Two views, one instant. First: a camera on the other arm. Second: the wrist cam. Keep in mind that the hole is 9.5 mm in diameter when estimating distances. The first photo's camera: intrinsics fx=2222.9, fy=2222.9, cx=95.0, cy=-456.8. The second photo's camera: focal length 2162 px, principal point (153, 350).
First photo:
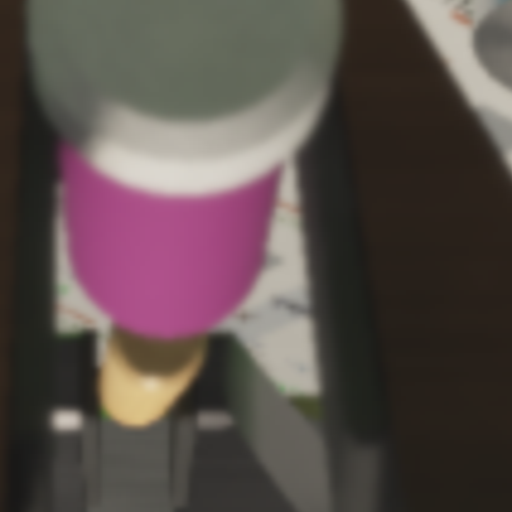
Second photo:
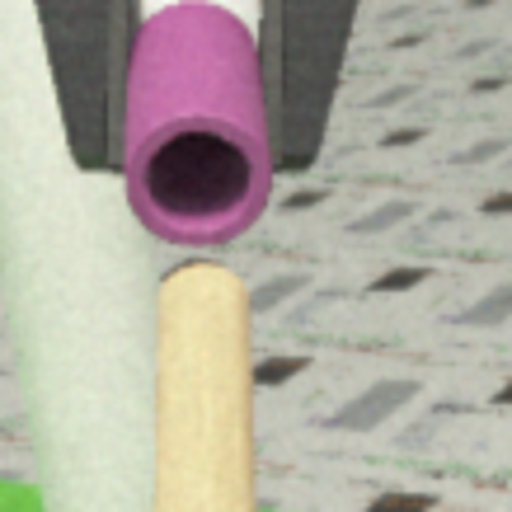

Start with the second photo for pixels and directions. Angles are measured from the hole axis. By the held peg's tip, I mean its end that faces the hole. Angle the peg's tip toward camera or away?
away

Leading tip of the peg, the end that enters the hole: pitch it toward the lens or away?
Away
